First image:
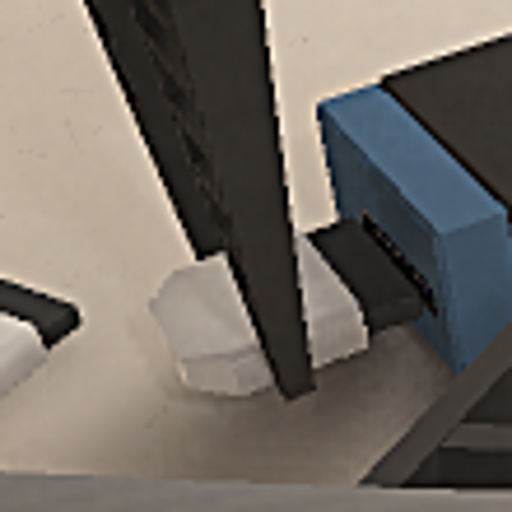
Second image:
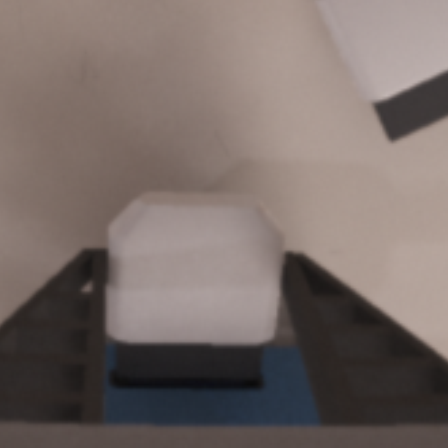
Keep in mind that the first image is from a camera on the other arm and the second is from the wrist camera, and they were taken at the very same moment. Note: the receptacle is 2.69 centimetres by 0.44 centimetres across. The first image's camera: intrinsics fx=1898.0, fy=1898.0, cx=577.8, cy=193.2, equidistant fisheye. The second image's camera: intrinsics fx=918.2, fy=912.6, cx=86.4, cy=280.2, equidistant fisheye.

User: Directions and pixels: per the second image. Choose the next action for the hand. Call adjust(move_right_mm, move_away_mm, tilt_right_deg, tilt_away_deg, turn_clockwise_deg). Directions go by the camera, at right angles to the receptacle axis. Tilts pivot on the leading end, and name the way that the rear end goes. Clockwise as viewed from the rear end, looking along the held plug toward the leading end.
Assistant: adjust(-0.1, 0.0, 0, 0, 0)
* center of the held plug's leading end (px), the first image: x=387, y=263
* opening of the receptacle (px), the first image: x=397, y=260
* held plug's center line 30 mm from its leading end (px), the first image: x=201, y=332
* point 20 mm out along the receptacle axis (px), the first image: x=273, y=306
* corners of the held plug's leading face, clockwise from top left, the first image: x=352, y=214, x=421, y=293, x=425, y=316, x=357, y=236
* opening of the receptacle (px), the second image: x=186, y=378
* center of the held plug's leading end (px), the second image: x=187, y=372
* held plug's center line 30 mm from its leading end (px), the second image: x=198, y=228
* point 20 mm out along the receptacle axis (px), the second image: x=193, y=286
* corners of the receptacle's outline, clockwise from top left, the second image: x=113, y=370, x=257, y=372, x=260, y=386, x=113, y=385
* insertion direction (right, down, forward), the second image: [0.00, 0.86, 0.52]
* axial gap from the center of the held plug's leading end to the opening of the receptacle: 2 mm
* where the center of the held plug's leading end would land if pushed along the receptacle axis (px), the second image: x=187, y=378
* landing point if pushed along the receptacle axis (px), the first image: x=397, y=260
